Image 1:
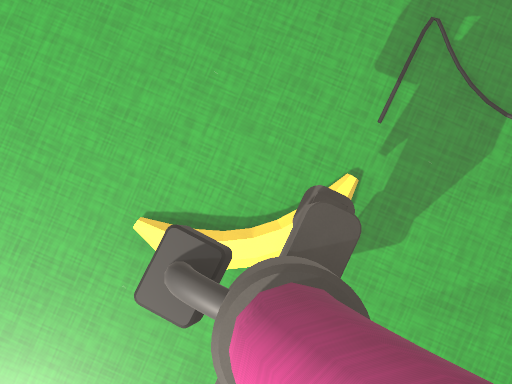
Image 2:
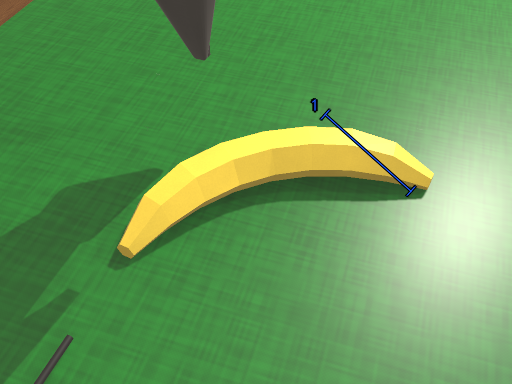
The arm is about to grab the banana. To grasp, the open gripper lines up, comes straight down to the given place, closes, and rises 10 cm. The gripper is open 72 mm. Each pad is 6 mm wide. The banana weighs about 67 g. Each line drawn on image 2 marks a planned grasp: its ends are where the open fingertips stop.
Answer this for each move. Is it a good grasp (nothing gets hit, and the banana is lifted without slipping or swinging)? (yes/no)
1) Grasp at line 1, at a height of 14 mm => no
